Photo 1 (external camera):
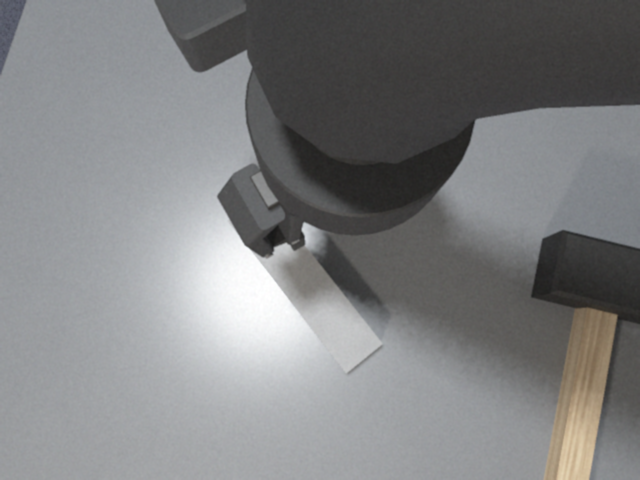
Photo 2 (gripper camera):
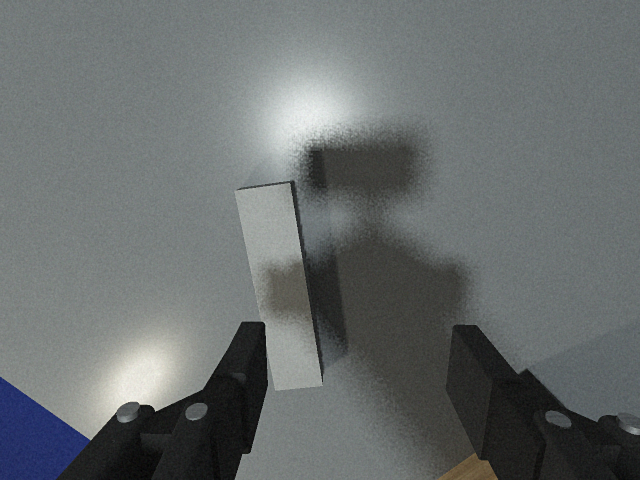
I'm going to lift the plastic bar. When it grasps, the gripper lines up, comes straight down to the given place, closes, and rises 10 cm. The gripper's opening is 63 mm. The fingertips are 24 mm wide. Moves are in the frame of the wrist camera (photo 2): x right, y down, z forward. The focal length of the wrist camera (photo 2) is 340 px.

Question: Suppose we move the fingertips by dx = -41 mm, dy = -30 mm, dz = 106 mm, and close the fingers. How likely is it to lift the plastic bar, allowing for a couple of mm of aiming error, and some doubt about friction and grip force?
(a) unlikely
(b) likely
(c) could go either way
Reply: b

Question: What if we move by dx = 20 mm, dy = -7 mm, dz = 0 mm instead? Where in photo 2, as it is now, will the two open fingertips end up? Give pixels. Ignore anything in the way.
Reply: [324, 334] and [507, 337]

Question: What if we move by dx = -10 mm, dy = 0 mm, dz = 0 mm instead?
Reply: [239, 355] and [420, 358]
